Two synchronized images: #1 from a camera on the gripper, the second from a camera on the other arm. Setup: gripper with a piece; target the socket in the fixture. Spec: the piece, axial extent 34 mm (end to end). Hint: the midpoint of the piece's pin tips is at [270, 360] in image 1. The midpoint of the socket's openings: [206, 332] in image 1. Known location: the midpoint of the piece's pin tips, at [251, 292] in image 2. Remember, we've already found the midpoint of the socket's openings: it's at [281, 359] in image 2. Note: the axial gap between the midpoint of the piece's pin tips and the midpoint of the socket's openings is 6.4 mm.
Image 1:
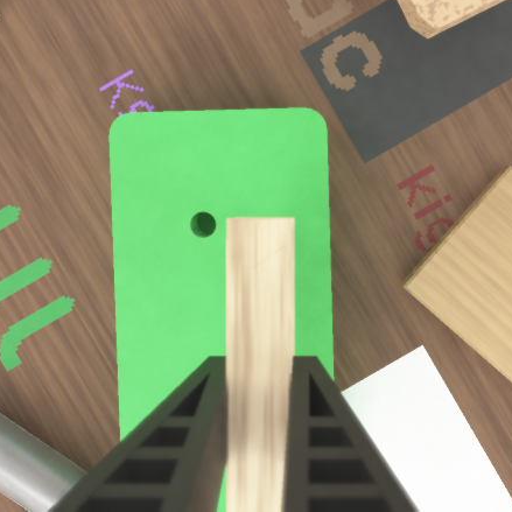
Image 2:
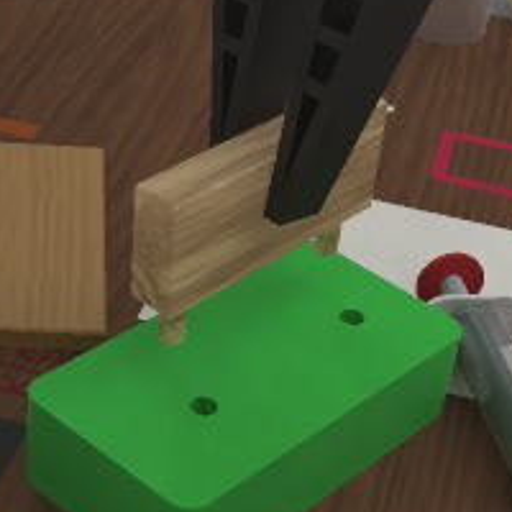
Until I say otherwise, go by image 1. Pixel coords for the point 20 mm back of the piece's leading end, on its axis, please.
[264, 382]
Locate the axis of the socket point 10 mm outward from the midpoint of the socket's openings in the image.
[199, 342]
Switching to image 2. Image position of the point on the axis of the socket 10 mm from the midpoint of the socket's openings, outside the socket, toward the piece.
[288, 317]
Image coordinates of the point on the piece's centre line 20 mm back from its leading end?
[260, 207]
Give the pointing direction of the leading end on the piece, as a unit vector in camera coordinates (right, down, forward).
[-0.05, 0.74, 0.67]
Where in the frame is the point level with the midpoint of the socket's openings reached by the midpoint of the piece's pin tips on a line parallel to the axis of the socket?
[247, 318]
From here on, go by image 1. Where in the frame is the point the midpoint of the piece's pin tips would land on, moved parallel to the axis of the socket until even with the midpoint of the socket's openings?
[271, 353]
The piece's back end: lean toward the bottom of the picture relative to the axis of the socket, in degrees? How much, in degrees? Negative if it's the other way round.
-3
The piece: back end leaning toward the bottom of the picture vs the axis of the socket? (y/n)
No
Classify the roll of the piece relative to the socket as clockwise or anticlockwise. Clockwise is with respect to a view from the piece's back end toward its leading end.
Clockwise
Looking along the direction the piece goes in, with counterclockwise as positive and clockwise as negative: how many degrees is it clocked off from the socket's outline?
-2°
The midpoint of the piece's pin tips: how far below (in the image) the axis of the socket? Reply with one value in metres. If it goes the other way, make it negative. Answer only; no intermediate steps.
+0.0043
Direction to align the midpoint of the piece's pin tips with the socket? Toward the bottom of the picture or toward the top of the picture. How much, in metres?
0.0043 m up
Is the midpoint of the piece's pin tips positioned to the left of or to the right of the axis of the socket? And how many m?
0.0131 m right
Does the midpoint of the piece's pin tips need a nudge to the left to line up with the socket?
Yes
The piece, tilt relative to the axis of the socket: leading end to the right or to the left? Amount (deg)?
0°
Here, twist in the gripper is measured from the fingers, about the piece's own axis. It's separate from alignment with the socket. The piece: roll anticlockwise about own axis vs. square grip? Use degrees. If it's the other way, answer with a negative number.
0
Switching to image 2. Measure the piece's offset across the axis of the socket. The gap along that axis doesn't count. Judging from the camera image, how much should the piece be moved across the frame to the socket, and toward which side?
7.8 mm toward the right
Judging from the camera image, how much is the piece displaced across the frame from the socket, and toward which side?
7.8 mm toward the left
